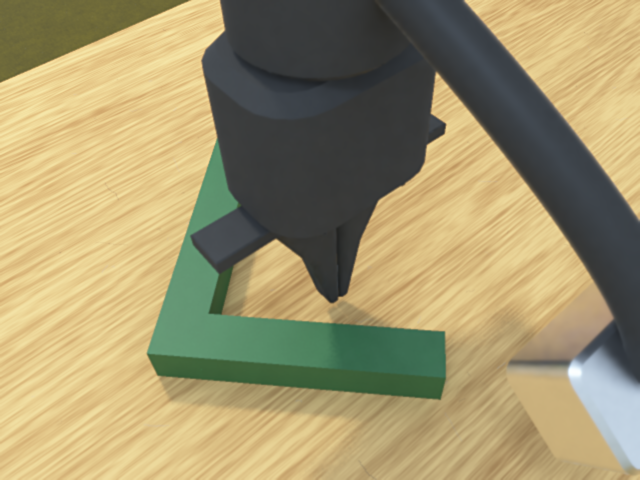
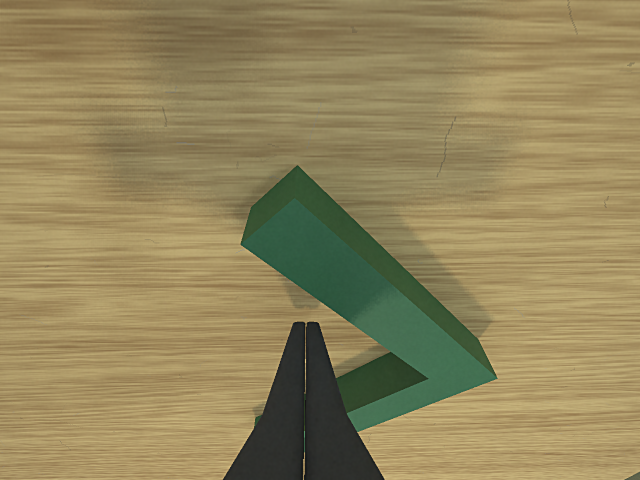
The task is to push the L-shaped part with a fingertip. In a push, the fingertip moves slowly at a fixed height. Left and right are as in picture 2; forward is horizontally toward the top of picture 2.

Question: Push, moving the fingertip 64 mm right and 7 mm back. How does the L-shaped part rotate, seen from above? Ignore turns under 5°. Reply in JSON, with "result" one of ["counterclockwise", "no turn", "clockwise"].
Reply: {"result": "clockwise"}

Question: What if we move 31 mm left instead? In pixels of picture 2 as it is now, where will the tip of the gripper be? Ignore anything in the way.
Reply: (224, 330)

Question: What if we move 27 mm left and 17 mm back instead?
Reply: (241, 355)
